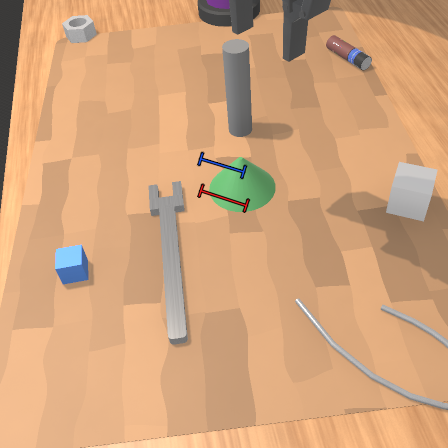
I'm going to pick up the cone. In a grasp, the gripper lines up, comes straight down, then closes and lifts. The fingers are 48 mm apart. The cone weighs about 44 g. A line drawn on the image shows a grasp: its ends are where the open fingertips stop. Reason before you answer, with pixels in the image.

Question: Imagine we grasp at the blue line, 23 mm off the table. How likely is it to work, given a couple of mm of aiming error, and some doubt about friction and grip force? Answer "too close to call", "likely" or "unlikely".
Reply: Open fingertips: (200, 158) and (243, 171)
Way in: a finger hits the cone at (243, 159).
Answer: unlikely
